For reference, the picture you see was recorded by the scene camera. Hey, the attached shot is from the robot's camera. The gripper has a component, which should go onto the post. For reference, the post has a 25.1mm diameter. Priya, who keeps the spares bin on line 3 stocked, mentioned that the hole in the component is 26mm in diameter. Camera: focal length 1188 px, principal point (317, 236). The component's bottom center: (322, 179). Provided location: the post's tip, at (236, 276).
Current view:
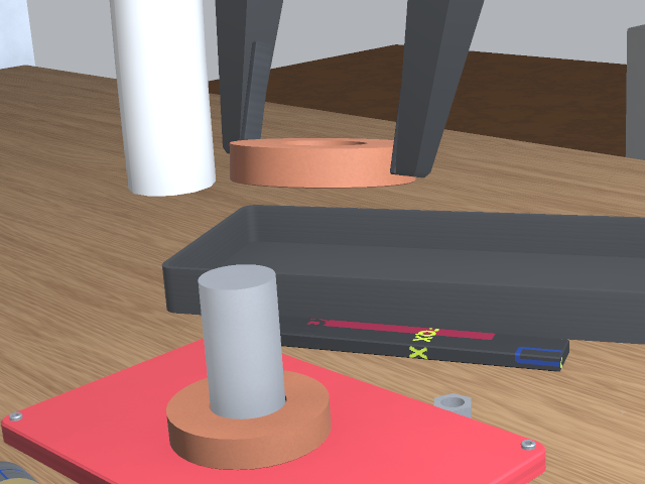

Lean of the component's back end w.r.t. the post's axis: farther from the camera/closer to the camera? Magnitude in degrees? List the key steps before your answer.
If it were straight, the component would be seen about 76° from end-on
It's seen about 85° from end-on
Its back end leans 85 - 76 = 9° farther from the camera, so its bottom points closer to the camera
Final answer: 9 degrees farther
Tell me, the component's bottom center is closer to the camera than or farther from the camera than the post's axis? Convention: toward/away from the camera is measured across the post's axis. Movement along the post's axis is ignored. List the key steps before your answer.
Bottom at (322, 179), post at (236, 276)
Gap along the axis ≈ 36.5 mm
Pushed straight on, it lands at (330, 296)
Its miss has a component of 27.0 px closer to the camera
Scale that way ≈ 1.05 px/mm
Offset = 27.0 / 1.05 = 25.7 mm
Final answer: Closer
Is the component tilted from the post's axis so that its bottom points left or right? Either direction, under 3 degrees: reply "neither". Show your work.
Bottom at (322, 179)
10 mm back along its center line: (322, 145)
If it were straight, that would be at (320, 146)
The difference has a component of 2.6 px right
At about 3.42 px/mm, that's 2.6 / 3.42 = 0.8 mm
Its back end leans asin(0.8 / 10) = 5° that way, so its bottom points left
Final answer: Left
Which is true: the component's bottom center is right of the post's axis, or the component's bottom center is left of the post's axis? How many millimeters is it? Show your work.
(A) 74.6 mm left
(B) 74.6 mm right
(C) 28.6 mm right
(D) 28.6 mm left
Bottom at (322, 179), post at (236, 276)
Gap along the axis ≈ 36.5 mm
Pushed straight on, it lands at (330, 296)
Its miss has a component of 91.4 px right
Scale that way ≈ 3.2 px/mm
Offset = 91.4 / 3.2 = 28.6 mm
Final answer: C
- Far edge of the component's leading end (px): (317, 172)
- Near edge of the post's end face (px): (236, 289)
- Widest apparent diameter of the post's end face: 78 px
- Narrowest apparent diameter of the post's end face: 25 px
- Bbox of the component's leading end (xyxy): [230, 172, 415, 188]
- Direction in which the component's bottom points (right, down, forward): [0.00, 0.99, 0.13]
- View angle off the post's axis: 71 degrees
